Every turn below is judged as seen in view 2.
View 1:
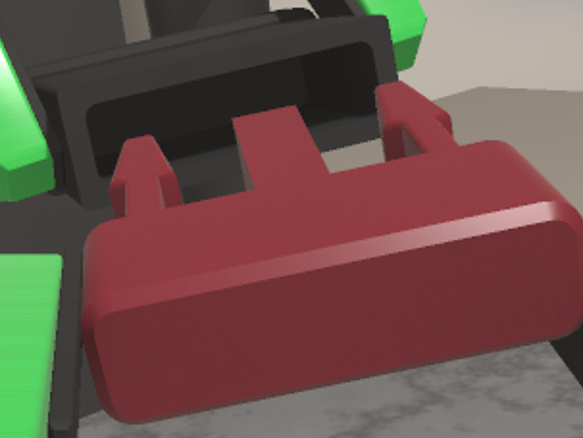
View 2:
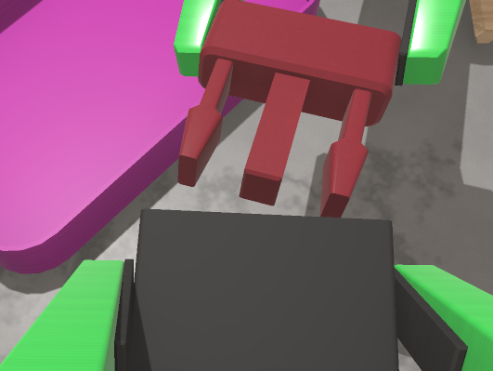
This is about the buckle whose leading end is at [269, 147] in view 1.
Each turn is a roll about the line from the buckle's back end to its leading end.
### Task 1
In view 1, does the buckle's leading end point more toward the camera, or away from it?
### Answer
Away

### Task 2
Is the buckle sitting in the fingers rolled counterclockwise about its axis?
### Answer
No
